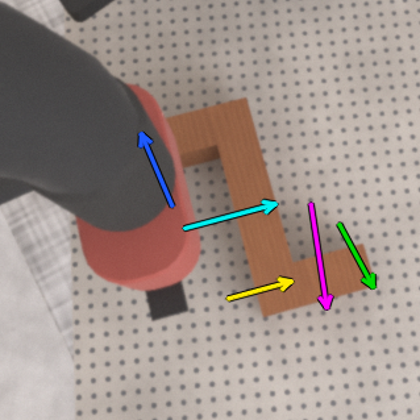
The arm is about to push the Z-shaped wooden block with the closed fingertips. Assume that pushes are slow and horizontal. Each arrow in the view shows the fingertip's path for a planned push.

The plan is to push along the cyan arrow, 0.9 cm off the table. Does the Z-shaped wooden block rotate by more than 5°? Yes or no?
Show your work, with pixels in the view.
The push goes from (184, 228) to (275, 204).
In the view, it goes mostly right.
The center of mass is at (255, 207).
The push's line passes through the center of mass.
Pushing right, through the center of mass, slides it with almost no turn.
Answer: No
